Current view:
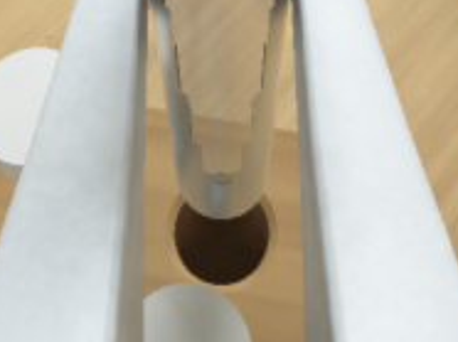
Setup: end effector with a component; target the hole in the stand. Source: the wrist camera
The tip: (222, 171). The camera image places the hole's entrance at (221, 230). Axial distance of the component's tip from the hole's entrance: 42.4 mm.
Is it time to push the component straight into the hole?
Yes. It's lined up and straight, so slide it straight in.
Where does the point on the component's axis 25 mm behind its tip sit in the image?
(221, 117)
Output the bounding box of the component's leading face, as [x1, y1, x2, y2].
[180, 129, 263, 215]
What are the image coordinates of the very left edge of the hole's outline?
(173, 230)
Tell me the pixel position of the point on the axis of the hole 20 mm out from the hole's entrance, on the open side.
(221, 203)
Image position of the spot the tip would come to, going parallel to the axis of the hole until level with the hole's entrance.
(222, 235)
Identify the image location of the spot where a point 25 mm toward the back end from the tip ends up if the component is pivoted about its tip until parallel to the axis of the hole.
(221, 117)
